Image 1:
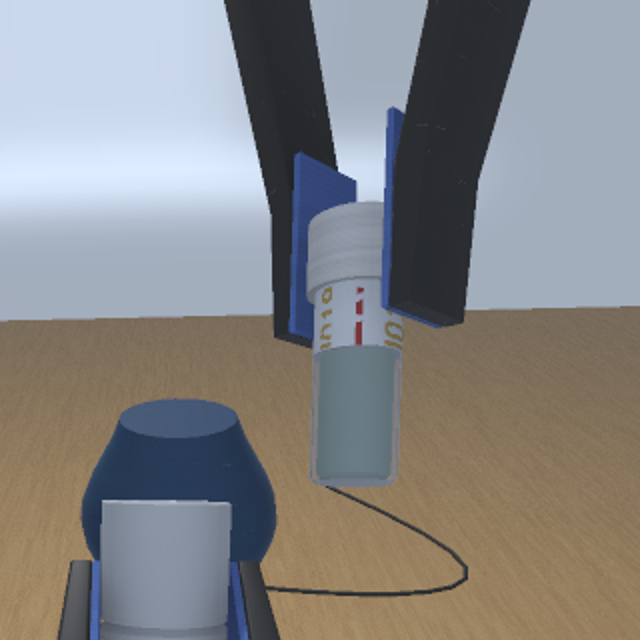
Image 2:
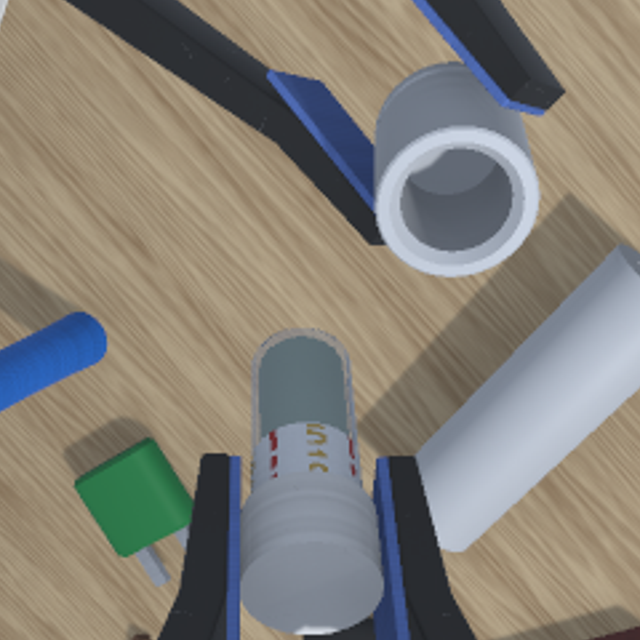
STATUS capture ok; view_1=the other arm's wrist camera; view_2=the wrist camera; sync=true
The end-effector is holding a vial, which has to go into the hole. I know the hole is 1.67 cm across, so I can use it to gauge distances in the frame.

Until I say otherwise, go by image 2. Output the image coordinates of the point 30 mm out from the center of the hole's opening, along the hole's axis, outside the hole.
(470, 313)
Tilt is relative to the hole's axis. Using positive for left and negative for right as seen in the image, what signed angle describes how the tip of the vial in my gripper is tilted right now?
4°
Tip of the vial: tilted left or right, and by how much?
Left by 4°
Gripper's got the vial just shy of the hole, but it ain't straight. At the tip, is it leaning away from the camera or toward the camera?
Toward
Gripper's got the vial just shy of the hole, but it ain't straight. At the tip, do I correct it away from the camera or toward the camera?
Away
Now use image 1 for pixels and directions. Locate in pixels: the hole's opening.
(166, 501)
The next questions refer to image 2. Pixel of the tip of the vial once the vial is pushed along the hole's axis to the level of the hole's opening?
(302, 349)
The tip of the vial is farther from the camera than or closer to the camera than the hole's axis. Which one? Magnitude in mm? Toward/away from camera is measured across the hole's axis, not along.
24.7 mm farther
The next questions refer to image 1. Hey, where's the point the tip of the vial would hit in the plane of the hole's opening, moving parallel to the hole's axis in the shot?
(351, 505)
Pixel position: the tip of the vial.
(352, 483)
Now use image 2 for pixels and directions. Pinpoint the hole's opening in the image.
(456, 206)
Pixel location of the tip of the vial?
(300, 363)
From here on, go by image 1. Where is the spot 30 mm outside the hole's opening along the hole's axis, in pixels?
(170, 336)
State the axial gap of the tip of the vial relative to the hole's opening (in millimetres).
4.1
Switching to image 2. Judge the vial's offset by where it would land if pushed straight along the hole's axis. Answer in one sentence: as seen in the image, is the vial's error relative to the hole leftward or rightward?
Its error is leftward.
